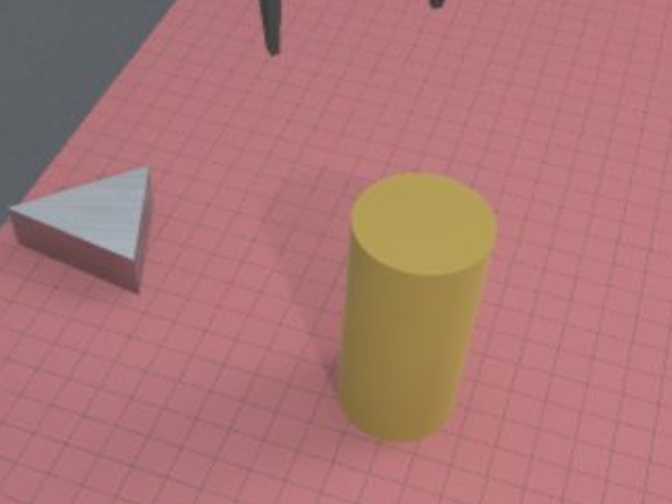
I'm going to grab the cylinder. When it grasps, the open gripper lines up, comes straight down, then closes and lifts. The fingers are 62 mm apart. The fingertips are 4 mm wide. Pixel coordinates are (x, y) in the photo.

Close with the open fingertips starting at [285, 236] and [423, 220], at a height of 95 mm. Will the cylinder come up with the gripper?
No
